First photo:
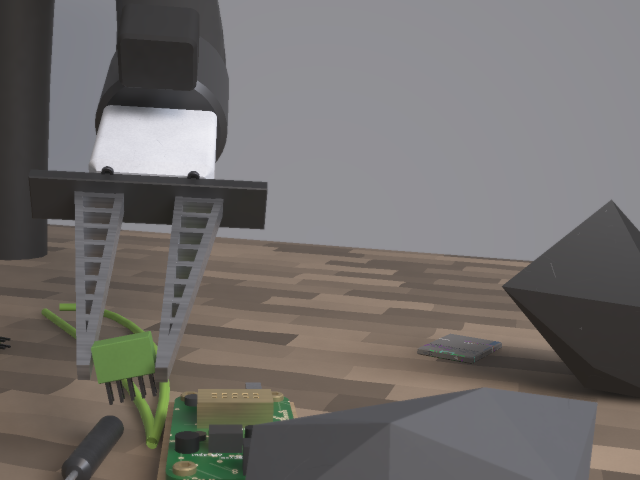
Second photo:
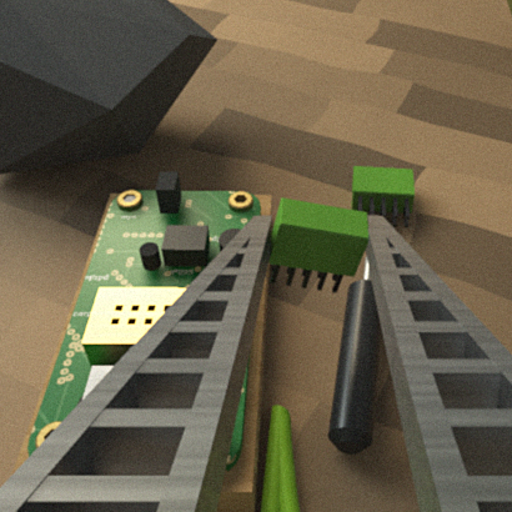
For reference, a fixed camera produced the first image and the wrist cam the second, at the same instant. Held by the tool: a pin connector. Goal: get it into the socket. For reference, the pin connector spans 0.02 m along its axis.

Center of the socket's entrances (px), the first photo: (235, 395)
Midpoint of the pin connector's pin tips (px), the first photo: (133, 398)
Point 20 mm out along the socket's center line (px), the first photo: (236, 337)
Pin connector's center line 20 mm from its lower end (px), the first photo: (121, 339)
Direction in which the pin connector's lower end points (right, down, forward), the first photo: [0.17, 0.97, 0.15]
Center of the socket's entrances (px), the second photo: (150, 314)
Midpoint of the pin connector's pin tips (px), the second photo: (304, 280)
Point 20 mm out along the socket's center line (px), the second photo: (134, 251)
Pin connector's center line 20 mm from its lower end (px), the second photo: (325, 218)
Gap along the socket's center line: 1.7 mm
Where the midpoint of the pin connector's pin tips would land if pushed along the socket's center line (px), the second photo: (303, 285)
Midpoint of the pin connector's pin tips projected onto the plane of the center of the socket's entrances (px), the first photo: (133, 403)
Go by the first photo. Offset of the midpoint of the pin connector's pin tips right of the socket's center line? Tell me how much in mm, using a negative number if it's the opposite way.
-33.2
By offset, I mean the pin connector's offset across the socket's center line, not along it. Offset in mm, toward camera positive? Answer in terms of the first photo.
7.6 mm
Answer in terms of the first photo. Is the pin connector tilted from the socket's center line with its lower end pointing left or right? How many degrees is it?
Right, 12 degrees
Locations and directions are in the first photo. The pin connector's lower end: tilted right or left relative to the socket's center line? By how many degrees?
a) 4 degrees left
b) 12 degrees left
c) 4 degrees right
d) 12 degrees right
d
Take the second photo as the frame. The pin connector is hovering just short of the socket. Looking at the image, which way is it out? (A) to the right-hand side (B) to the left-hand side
A
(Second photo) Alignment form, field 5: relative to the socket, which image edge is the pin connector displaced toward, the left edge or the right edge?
Right edge
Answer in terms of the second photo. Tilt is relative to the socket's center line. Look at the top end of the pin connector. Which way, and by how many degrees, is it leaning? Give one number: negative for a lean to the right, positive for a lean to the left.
-12°
